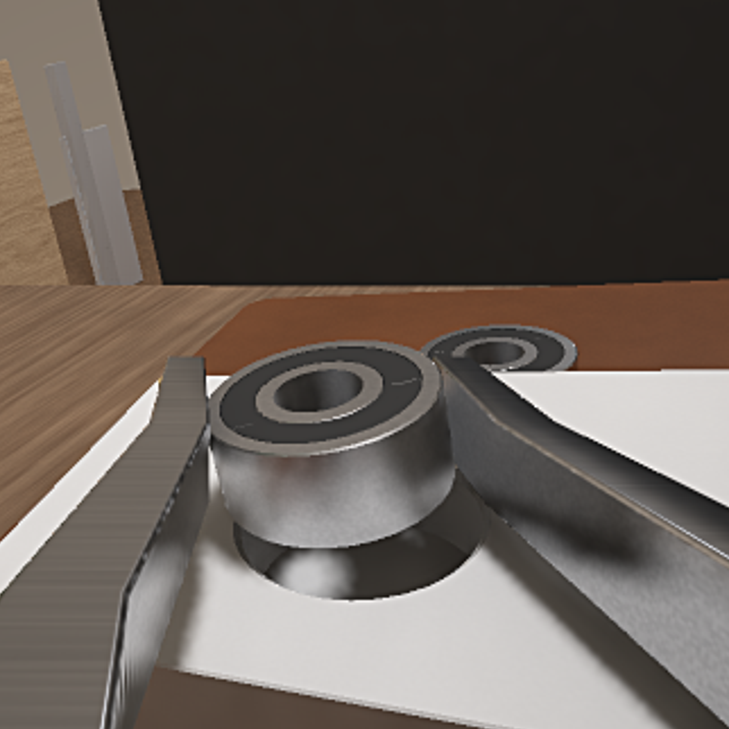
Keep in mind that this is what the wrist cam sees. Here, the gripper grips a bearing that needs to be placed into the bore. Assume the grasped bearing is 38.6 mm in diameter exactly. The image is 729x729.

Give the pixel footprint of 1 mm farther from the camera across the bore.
3.6

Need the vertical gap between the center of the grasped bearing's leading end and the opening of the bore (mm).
5.5

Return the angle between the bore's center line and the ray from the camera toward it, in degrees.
55

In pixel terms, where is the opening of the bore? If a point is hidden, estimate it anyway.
[355, 513]

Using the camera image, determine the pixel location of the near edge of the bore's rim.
[369, 593]

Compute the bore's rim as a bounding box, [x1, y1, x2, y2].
[240, 451, 482, 594]

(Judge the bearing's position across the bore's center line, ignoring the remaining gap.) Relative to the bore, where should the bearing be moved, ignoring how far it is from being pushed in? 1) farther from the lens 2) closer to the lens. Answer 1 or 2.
2

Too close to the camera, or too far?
Too far.

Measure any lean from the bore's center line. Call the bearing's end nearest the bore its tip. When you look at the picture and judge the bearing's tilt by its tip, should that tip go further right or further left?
The tip should go further left.

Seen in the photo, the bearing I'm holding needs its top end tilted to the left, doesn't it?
No

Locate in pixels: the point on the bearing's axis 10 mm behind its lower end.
[324, 423]

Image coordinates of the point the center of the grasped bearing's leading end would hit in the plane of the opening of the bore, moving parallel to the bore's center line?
[339, 501]

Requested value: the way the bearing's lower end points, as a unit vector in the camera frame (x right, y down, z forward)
[0.24, 0.91, 0.35]

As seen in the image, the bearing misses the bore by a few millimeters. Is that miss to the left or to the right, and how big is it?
To the left, 2.4 mm

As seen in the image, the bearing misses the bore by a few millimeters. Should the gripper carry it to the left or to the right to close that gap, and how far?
To the right, 2.4 mm

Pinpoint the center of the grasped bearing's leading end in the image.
[335, 474]

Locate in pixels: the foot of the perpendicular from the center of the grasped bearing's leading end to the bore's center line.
[351, 485]
